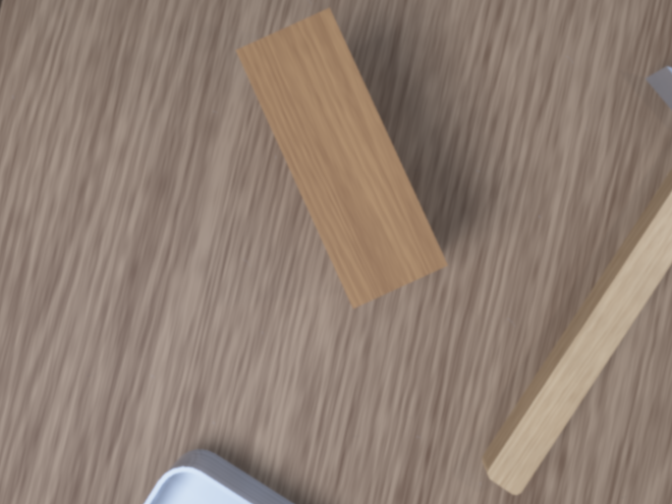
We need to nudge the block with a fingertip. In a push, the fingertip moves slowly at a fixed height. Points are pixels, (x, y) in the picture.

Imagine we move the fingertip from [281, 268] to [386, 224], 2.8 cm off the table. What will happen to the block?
It slides, and turns counterclockwise by about 25° (seen from above).
